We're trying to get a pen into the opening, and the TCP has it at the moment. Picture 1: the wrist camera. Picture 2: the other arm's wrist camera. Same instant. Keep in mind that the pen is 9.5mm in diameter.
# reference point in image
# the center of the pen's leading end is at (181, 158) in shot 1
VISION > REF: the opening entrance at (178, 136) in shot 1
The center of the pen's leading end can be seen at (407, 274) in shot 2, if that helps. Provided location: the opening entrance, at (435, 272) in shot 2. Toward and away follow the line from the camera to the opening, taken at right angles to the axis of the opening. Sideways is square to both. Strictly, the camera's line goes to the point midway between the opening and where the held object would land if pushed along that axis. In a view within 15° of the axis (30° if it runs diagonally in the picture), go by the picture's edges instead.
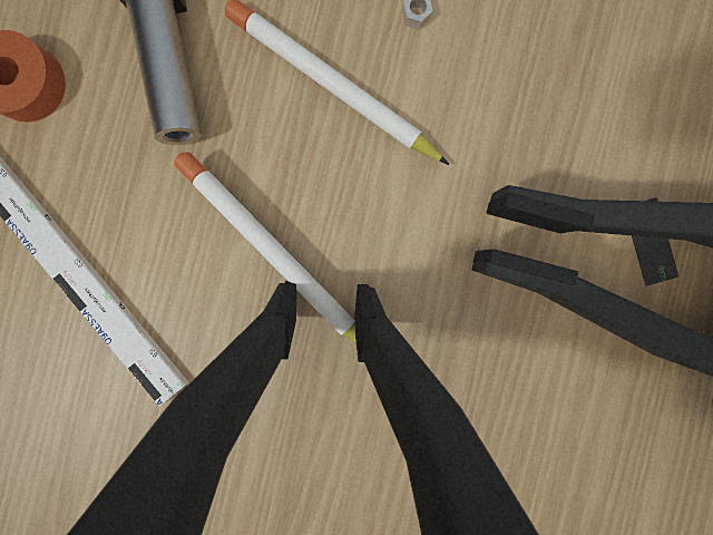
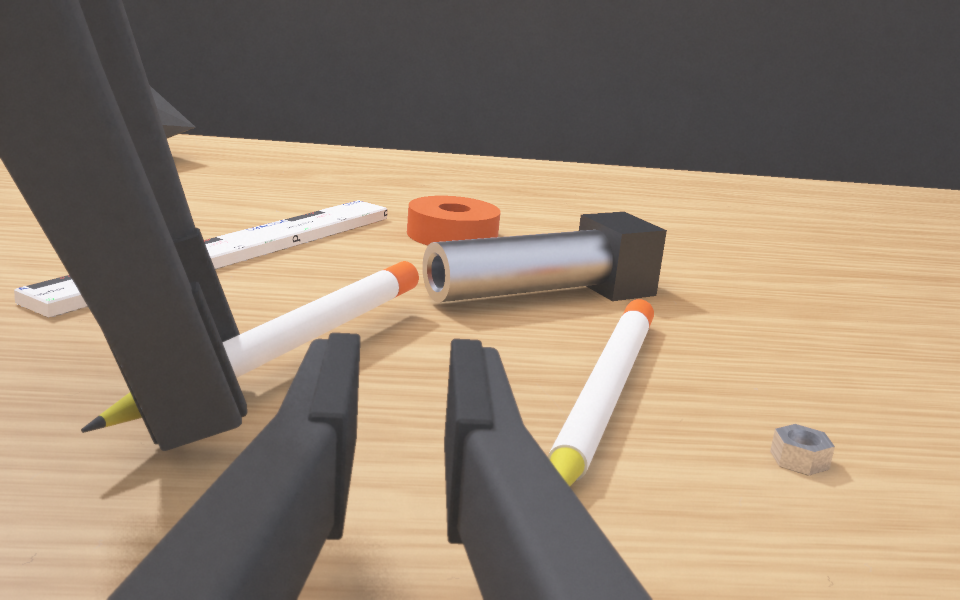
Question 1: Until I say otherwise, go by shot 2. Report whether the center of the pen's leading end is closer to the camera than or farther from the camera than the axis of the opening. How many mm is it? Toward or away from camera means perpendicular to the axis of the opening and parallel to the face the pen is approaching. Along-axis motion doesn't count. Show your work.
Shot 2: leading end at (407, 274), opening at (435, 272)
Shot 1: leading end at (181, 158), opening at (178, 136)
Let g be the gap along the axis, d the offset away from shot 2's camera, and s the offset downward in shot 2
s ≈ -0.1 mm
In shot 2 it looks 9.1 mm out along the axis: 0.89 g + 0.45 d = 9.1
In shot 1 it looks -0.5 mm across the axis (right is positive): -0.74 d + 0.67 s = -0.5
Solving: g = 9.9 mm, d = 0.6 mm
So: 0.6 mm farther
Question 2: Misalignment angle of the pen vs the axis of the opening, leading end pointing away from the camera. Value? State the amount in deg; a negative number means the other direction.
31
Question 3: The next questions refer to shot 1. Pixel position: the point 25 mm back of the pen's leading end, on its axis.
(219, 197)
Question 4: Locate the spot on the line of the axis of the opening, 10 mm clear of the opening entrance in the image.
(182, 158)
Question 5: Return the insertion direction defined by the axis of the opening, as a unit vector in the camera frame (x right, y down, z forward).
[-0.20, -0.98, -0.01]
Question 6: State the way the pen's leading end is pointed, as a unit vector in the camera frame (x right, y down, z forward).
[-0.70, -0.72, -0.02]
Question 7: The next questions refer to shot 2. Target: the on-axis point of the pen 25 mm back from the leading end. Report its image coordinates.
(364, 295)
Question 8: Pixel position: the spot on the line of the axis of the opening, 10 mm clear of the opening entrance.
(408, 275)
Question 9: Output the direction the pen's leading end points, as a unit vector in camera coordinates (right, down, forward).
[0.46, -0.27, 0.84]
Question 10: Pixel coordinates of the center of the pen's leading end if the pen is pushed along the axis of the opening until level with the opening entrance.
(435, 272)
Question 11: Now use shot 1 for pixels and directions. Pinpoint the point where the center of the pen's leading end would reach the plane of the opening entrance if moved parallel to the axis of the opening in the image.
(177, 137)
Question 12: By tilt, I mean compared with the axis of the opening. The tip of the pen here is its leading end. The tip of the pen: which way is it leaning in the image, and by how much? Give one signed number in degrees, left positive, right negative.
30°
